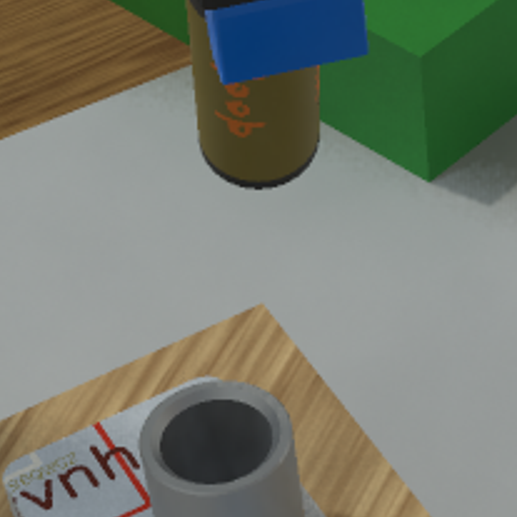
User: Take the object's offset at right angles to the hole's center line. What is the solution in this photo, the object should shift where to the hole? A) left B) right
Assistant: A
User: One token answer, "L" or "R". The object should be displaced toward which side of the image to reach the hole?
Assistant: L
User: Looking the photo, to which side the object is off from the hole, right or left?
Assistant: Right
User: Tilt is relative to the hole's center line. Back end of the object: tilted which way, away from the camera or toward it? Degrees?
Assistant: Toward the camera, 21°
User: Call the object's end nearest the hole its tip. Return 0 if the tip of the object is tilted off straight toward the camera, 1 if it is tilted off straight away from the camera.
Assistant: 1
